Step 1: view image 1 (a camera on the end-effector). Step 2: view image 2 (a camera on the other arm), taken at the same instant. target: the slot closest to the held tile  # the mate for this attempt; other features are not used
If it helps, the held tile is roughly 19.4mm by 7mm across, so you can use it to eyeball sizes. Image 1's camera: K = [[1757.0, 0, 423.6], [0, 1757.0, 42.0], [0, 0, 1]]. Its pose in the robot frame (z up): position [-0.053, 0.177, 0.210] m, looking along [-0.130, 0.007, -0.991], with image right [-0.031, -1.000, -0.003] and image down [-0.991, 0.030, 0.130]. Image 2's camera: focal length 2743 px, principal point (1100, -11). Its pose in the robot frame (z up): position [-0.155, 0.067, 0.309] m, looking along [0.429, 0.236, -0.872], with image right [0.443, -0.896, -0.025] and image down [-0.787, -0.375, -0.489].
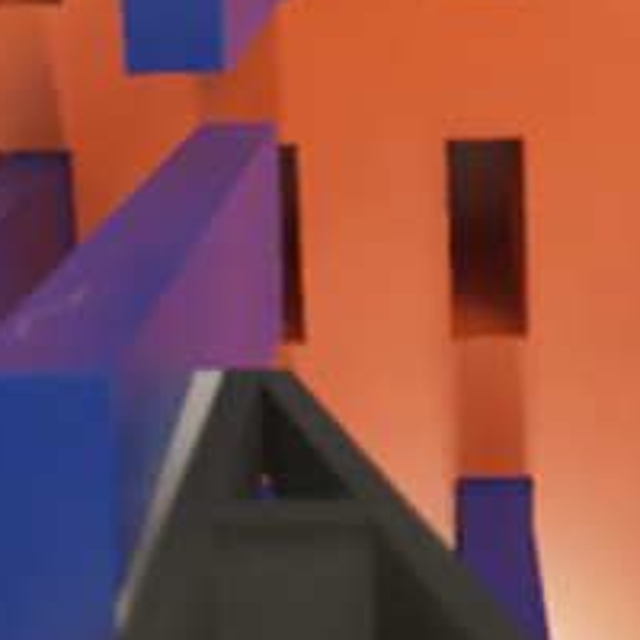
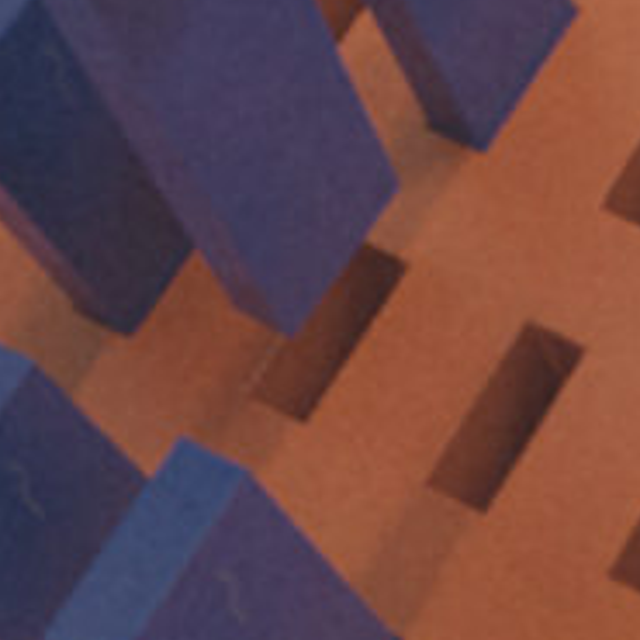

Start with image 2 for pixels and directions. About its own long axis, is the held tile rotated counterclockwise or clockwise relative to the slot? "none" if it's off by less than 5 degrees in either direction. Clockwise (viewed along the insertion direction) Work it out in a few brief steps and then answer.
Across its leading end, its midline runs from (263, 325) to (374, 174)
Matched to the slot, that would run from (264, 325) to (373, 173)
So it's rolled about 1° clockwise
=> none
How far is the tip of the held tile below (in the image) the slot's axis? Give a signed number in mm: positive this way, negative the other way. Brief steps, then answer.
Leading end at (320, 248), slot at (328, 328)
Gap along the axis ≈ 10.8 mm
Pushed straight in, it lands at (347, 289)
Its miss has a component of 39.1 px toward the top of the picture
Scale that way ≈ 8.86 px/mm
Offset = 39.1 / 8.86 = 4.4 mm
=> -4.4
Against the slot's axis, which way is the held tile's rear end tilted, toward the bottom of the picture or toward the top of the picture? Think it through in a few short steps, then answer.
Leading end at (320, 248)
30 mm back along its center line: (243, 105)
If it were straight, that would be at (232, 117)
The difference has a component of 12.3 px toward the top of the picture
At about 9.7 px/mm, that's 12.3 / 9.7 = 1.3 mm
Its rear end leans asin(1.3 / 30) = 2° that way, so its leading end points toward the bottom of the picture
=> Up
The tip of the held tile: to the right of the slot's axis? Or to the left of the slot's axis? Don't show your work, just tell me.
Right
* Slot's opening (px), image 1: (262, 246)
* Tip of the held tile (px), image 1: (242, 226)
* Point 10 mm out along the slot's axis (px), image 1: (252, 272)
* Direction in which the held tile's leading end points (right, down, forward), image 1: [0.00, -0.08, 1.00]
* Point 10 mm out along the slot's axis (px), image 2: (301, 291)
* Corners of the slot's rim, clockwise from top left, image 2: (351, 235), (410, 264), (304, 425), (243, 394)
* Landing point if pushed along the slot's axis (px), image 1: (253, 200)
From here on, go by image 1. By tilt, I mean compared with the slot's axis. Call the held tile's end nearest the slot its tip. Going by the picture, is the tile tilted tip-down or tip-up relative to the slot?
tip-down
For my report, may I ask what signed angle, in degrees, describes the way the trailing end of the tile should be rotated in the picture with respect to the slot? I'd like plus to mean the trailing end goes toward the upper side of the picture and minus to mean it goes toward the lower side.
-3°
